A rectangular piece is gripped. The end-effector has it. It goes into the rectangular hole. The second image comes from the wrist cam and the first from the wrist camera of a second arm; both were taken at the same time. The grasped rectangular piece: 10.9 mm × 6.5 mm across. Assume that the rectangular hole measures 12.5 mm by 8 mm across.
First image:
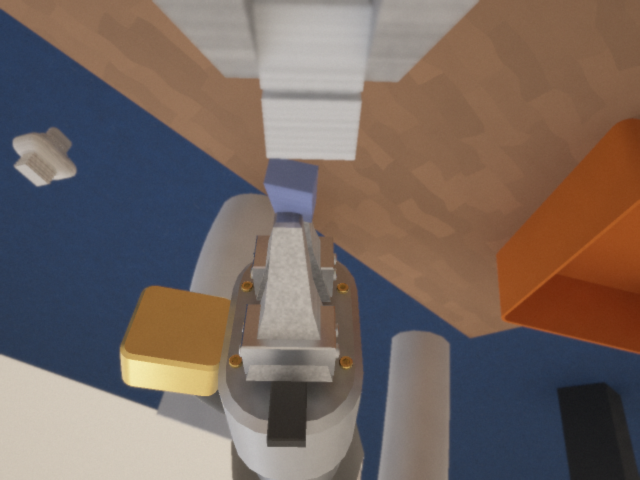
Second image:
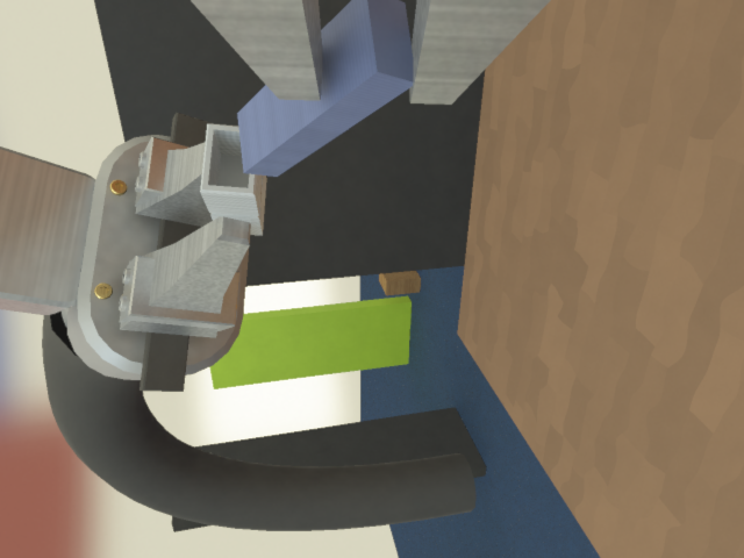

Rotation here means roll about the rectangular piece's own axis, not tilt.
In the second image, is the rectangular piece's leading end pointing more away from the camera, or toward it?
away

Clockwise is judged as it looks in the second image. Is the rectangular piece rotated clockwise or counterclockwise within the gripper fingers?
counterclockwise

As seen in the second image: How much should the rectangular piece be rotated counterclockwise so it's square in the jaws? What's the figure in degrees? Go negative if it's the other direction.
-10.9

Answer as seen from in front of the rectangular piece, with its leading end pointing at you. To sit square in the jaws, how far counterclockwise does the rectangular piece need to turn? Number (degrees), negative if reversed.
10.9
